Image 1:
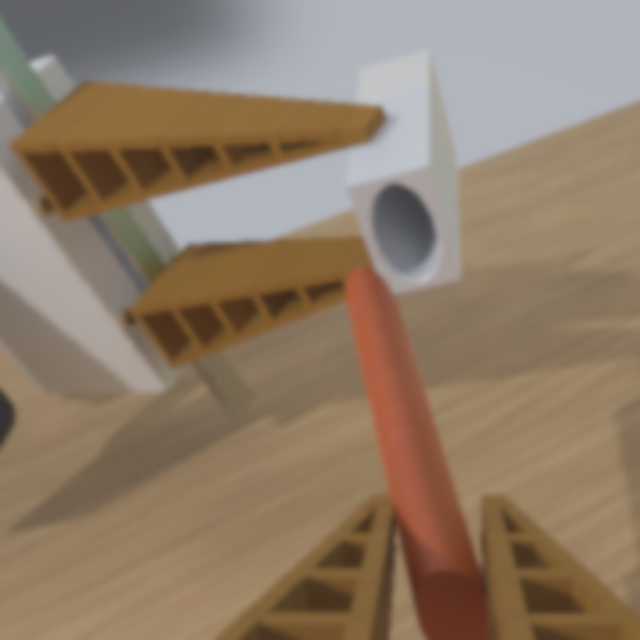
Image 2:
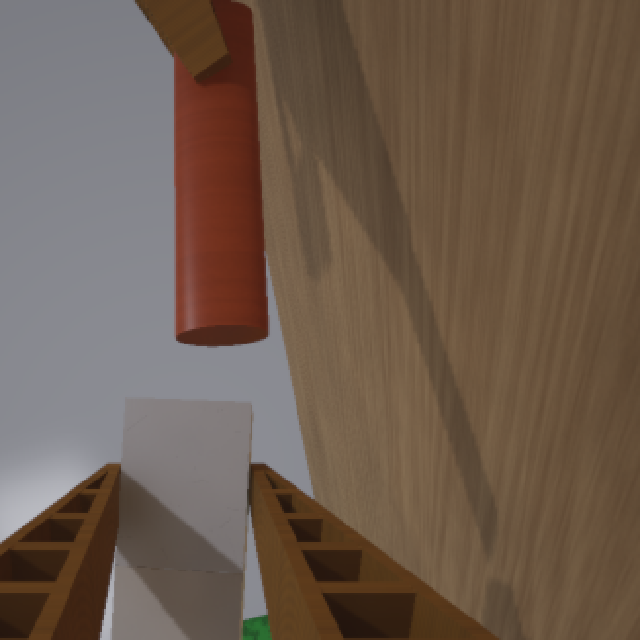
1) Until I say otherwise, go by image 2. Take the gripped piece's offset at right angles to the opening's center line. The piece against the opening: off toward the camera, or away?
toward the camera
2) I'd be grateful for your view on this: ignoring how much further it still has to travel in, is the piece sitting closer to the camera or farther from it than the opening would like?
closer
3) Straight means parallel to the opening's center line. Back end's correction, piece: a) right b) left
a
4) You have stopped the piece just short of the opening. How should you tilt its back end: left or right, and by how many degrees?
Right, 4°
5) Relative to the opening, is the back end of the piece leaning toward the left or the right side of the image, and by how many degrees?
Toward the left side, 4 degrees
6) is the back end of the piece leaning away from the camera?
yes
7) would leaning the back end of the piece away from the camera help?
no
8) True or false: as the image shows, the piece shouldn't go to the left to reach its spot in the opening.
False
